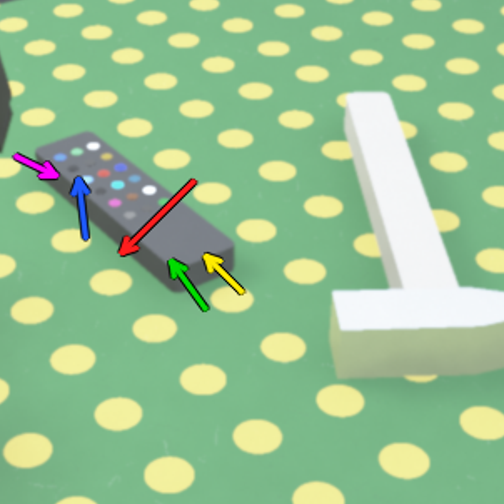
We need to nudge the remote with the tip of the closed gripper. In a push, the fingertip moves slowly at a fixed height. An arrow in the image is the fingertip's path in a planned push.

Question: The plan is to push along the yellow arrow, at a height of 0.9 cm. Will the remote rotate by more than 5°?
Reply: No
